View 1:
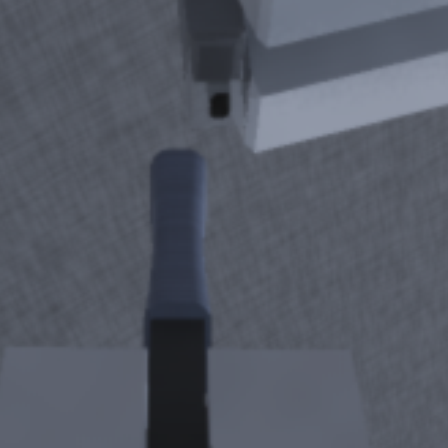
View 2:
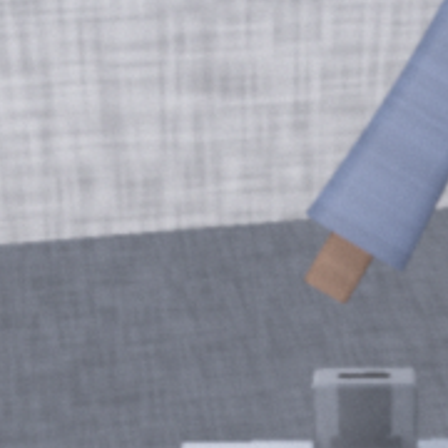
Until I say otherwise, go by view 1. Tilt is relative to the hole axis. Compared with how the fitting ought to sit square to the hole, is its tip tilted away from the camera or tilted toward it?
Away from the camera
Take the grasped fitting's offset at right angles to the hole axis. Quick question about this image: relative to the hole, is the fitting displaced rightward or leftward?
It's displaced leftward.
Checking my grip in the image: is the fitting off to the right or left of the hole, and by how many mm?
Left, 6 mm
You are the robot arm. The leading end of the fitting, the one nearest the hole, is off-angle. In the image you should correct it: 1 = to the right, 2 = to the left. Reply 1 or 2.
2
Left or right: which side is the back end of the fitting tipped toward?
Left
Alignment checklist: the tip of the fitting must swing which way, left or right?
left
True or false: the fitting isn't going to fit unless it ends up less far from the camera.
True
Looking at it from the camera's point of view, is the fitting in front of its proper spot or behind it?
behind
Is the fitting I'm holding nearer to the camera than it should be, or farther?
It's farther than it should be.
